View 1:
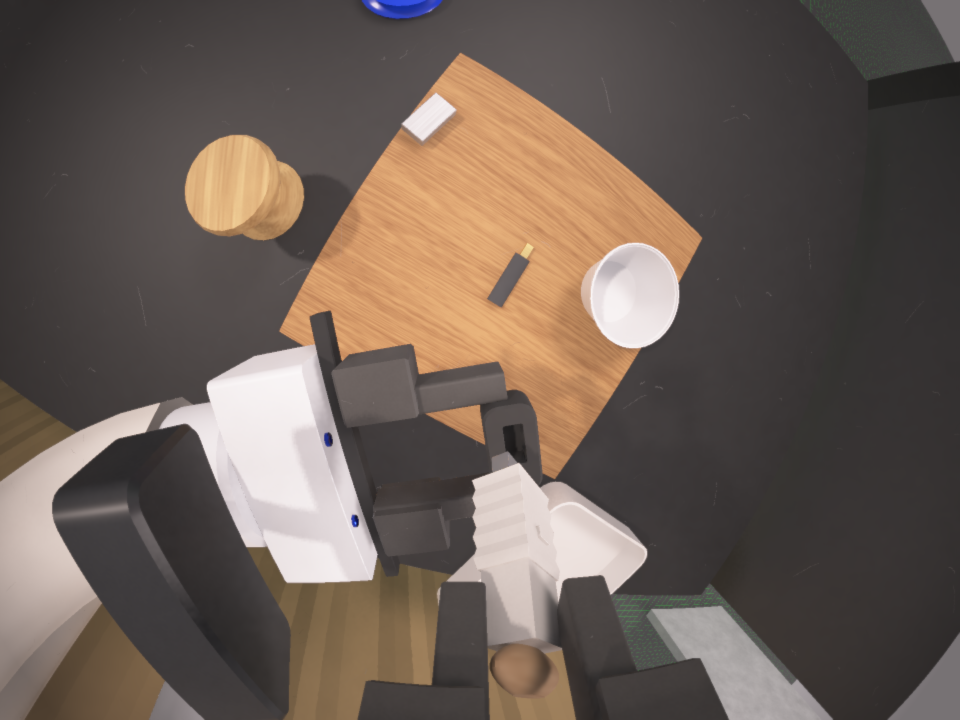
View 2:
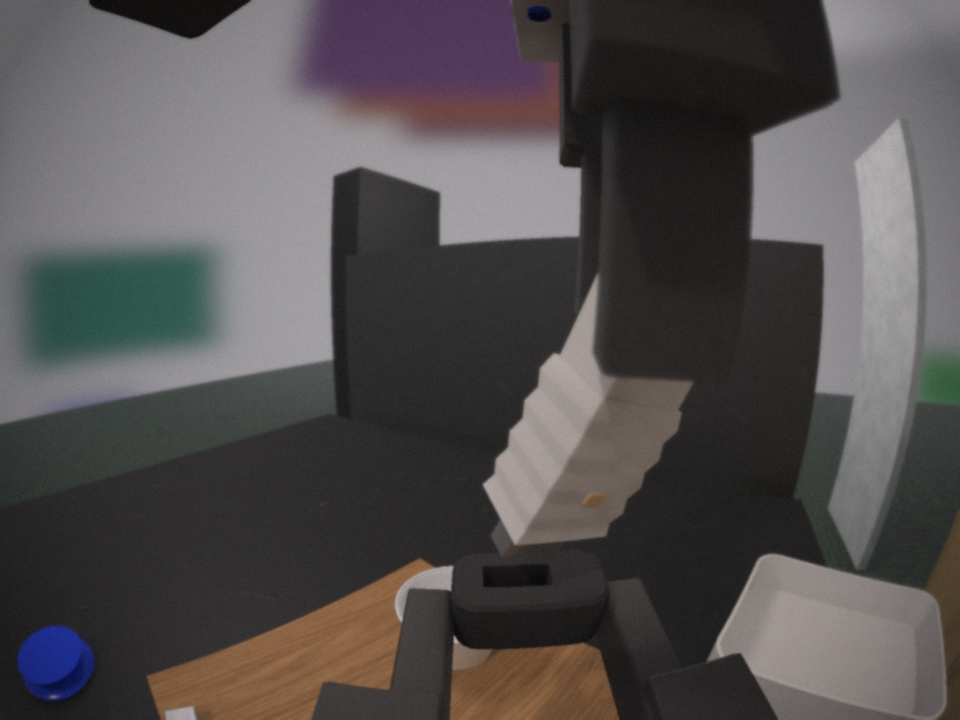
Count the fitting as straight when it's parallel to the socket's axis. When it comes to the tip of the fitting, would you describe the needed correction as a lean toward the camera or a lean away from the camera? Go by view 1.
Away

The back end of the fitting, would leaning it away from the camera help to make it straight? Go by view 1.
No

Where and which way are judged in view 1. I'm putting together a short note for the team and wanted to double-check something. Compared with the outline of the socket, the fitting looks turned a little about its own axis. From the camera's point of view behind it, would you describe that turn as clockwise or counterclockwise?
Counterclockwise

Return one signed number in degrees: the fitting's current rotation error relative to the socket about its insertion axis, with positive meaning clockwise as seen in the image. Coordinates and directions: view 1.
-22.2

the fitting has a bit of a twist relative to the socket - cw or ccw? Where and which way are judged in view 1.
ccw

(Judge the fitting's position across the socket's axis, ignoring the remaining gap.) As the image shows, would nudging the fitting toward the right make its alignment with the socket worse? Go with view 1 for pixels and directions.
No

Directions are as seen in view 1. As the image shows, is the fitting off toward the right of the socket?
No

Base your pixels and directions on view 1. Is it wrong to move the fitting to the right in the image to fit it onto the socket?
No

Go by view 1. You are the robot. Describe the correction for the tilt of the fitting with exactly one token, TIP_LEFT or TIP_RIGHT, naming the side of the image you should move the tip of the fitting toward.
TIP_LEFT

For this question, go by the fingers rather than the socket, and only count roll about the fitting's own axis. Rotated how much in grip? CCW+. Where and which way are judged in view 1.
+30.3°

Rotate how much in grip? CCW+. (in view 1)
-30.3°

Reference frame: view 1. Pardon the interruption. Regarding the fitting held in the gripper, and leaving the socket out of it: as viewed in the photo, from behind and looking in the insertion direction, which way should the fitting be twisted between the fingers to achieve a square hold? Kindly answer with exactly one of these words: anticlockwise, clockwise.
clockwise
